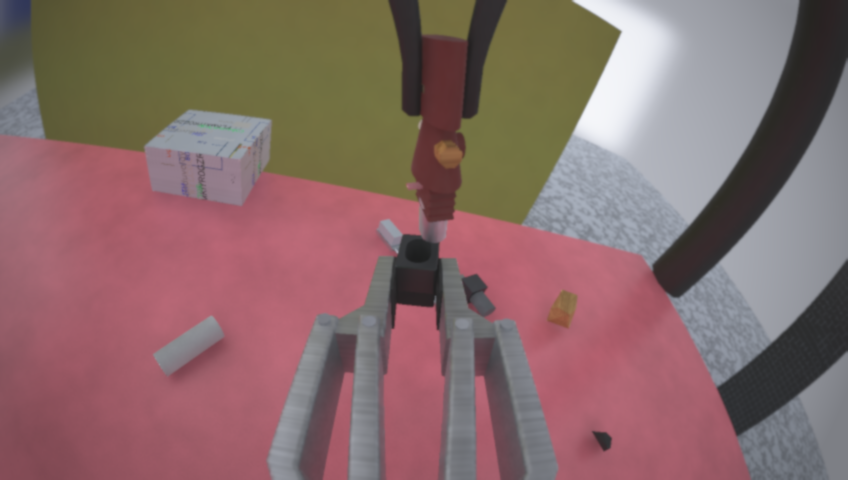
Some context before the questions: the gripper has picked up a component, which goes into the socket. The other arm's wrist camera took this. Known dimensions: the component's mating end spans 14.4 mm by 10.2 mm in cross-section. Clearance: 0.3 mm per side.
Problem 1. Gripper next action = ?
Roll the component 20 degrees clockwise, as seen from its tail end. Move the component 5 mm left and 5 mm toward the camera. Then push it straight in.
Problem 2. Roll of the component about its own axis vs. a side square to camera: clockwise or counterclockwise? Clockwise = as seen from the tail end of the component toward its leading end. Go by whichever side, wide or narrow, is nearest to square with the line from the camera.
Counterclockwise
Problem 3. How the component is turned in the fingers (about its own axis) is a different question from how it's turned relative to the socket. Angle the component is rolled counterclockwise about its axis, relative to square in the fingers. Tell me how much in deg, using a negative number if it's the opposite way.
+14
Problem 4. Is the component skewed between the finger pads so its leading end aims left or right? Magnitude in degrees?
0 degrees
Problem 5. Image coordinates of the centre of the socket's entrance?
(418, 250)
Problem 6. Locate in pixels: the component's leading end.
(432, 232)
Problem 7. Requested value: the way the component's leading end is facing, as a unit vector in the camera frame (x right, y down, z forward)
[-0.03, 0.78, 0.63]
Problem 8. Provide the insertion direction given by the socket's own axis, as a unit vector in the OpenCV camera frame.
[-0.02, 0.77, 0.64]
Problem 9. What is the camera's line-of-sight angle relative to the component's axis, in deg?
52 degrees
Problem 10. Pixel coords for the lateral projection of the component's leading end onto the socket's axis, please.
(418, 239)
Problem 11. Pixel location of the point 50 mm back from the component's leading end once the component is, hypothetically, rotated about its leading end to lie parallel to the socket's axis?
(437, 115)
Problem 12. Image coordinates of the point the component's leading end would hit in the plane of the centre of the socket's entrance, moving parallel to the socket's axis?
(431, 243)
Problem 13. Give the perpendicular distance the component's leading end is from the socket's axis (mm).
7 mm
